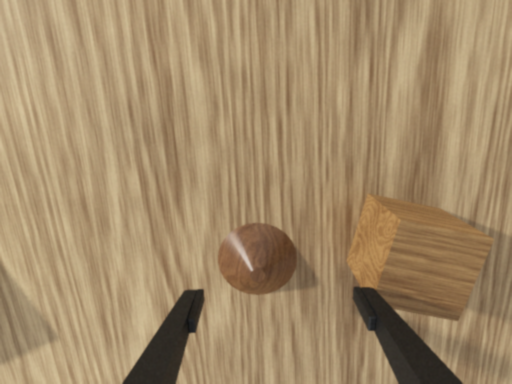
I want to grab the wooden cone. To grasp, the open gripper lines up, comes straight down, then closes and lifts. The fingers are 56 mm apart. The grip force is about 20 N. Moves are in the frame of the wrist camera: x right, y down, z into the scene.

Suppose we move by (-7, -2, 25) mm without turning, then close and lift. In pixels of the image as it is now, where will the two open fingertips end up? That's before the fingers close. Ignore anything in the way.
(196, 272) and (319, 270)

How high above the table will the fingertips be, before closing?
15 mm

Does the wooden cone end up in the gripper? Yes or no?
No

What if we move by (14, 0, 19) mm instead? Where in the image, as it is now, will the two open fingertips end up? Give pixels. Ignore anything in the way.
(242, 281) and (370, 279)

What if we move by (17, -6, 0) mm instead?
(248, 279) and (397, 277)

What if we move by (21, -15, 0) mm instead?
(260, 254) and (409, 252)
